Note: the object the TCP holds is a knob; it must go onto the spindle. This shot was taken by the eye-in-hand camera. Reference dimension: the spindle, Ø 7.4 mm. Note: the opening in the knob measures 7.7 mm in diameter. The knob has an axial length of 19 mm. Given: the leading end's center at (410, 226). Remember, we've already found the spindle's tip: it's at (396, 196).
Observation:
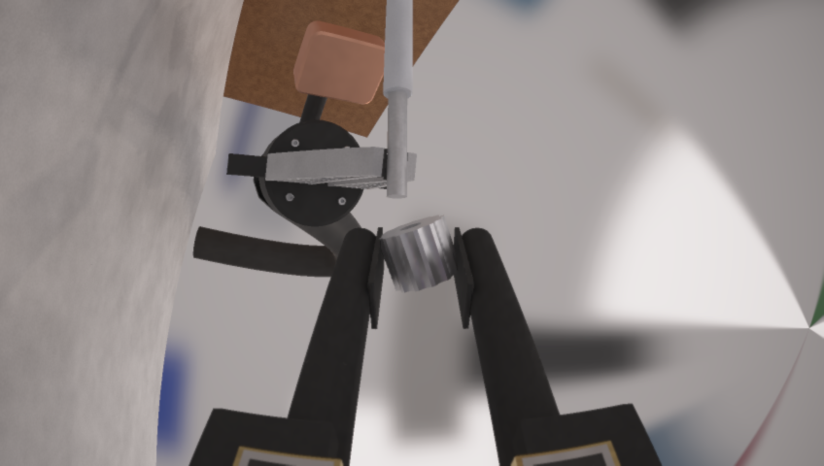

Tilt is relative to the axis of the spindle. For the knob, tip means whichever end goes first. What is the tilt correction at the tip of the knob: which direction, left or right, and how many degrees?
Right, 18.9°

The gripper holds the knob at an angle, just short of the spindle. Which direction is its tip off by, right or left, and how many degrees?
Left, 18.9 degrees

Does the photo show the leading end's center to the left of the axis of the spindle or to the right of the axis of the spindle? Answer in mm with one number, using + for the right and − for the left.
4.8

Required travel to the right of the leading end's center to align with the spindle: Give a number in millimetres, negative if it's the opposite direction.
-4.8

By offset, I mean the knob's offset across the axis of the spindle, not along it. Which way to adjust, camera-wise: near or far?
Far.

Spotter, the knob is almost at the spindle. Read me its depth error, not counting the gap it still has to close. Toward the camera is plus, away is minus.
+4.3 mm

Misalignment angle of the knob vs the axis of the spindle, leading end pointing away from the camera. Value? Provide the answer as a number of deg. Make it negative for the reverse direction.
-13.7

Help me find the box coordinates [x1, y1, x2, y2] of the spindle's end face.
[386, 194, 407, 198]

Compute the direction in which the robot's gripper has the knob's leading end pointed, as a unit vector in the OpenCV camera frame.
[-0.32, -0.94, -0.15]

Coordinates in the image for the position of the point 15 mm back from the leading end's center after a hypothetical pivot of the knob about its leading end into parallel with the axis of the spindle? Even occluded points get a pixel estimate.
(410, 270)

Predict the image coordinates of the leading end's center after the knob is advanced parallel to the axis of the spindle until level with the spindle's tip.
(410, 194)

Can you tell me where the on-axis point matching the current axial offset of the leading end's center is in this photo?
(396, 227)
